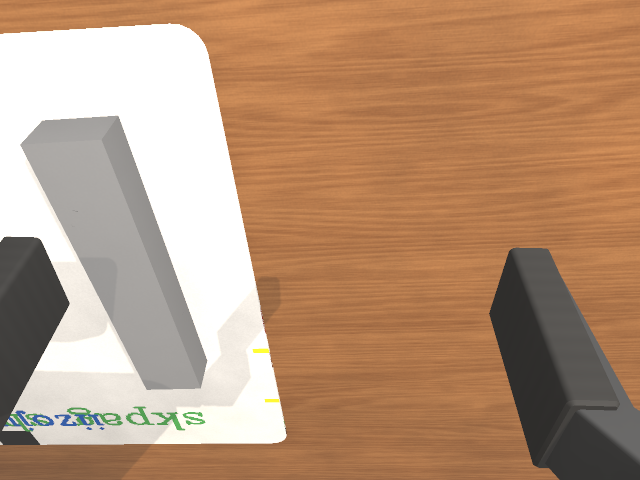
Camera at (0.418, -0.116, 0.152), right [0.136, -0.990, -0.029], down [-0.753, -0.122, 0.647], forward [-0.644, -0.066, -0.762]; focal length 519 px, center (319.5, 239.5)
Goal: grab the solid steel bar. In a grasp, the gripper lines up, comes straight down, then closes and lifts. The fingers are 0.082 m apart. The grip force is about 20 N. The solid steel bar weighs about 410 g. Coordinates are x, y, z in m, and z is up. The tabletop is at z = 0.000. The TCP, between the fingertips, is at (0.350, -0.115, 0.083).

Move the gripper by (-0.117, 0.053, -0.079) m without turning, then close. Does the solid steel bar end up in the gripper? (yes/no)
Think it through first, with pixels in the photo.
Open fingertips: (59, 322) and (244, 326)
Their height above the table: 0.004 m
Way in: clear.
The fingers overlap it by 0.011 m from their tips.
Width at the pads: 0.026 m
Once gripped, the pads press on it head-on.
Weight: about 410 g
Center of mass: (135, 277), 0.032 m horizontally from the middle of where it's gripped
The pads can hold that.
Answer: yes

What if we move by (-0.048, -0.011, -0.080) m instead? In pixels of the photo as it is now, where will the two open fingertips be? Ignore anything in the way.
(204, 216) and (429, 220)

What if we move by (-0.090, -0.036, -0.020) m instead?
(243, 435) and (490, 442)

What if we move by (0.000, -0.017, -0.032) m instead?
(186, 187) and (536, 194)
